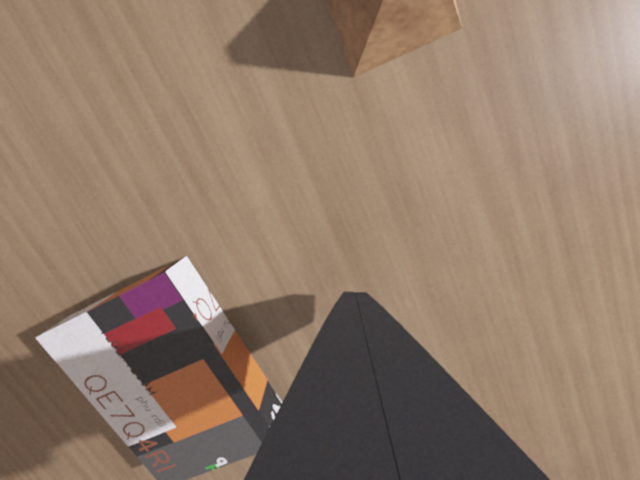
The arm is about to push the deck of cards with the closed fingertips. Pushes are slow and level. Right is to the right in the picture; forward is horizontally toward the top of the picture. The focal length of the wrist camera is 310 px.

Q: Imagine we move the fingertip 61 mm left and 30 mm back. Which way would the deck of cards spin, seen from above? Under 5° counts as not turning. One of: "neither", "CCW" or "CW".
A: neither
